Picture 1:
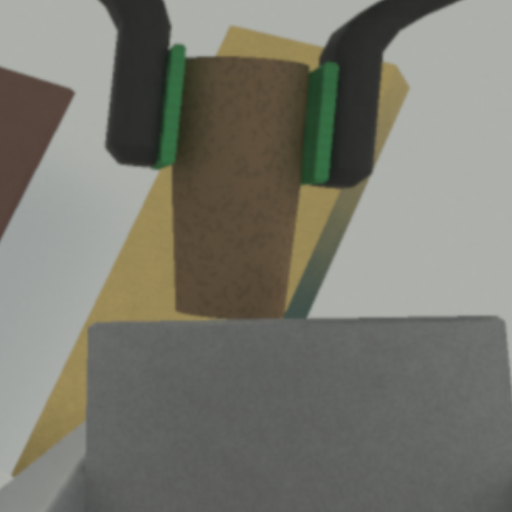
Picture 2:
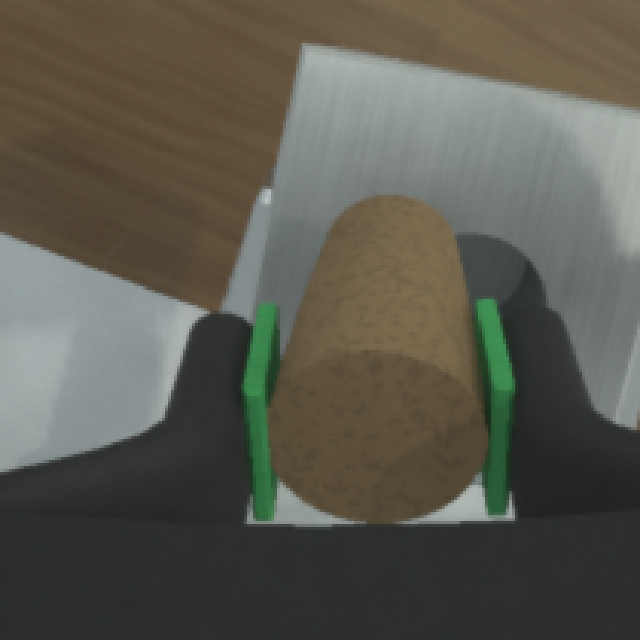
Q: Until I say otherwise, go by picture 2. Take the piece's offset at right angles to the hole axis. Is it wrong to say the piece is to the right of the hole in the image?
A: Yes

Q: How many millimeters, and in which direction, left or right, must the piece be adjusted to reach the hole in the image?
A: 8.7 mm, right

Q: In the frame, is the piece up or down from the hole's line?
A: It's up from the line in the frame.

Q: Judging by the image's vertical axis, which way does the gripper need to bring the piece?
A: Down

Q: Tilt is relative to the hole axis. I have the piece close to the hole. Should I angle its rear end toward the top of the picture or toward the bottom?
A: Top

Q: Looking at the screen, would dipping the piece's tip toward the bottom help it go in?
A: Yes

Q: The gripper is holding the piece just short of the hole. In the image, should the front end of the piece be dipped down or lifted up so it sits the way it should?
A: down
